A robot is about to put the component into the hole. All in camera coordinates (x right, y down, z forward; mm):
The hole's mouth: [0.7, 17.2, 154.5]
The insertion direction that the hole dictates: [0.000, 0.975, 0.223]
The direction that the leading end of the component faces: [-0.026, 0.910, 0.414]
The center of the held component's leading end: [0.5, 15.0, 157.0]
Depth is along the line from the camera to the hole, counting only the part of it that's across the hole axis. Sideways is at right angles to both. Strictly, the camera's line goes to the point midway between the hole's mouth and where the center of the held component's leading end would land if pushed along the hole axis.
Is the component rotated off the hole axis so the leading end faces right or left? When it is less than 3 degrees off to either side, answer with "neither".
neither
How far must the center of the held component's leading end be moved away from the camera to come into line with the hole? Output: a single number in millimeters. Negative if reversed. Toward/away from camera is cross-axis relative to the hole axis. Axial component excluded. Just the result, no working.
-2.9
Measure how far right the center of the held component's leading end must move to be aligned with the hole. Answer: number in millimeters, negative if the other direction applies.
+0.2
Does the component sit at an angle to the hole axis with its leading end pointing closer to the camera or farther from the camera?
farther
